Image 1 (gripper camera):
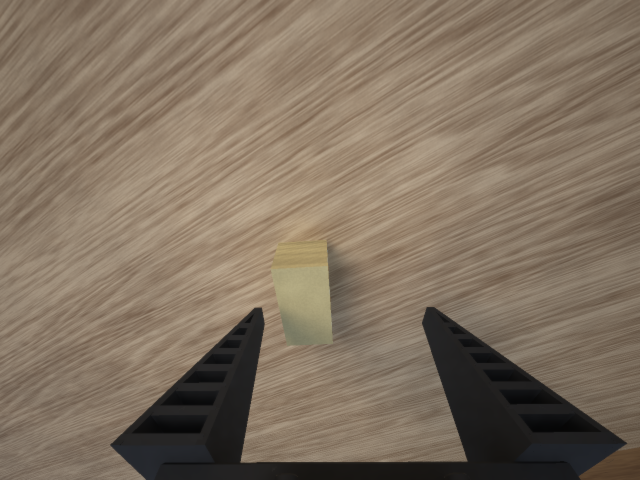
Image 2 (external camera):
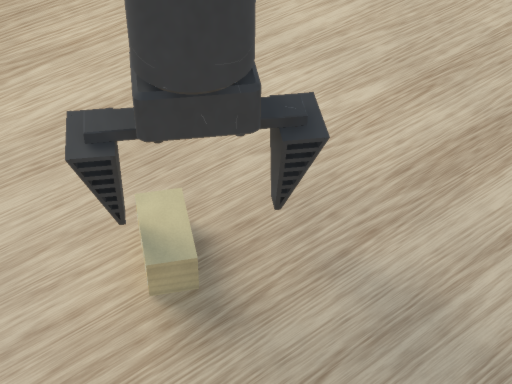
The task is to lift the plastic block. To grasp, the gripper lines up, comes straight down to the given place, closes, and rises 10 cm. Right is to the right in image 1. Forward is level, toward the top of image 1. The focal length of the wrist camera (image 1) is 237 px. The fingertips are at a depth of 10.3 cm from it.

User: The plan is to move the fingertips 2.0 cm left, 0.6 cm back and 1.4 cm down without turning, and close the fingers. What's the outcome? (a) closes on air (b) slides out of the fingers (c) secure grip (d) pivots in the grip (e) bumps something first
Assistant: c

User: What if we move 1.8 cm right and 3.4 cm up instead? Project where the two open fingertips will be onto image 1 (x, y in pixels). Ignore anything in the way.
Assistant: [299, 400] and [524, 399]

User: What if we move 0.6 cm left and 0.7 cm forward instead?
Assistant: [247, 304] and [413, 303]
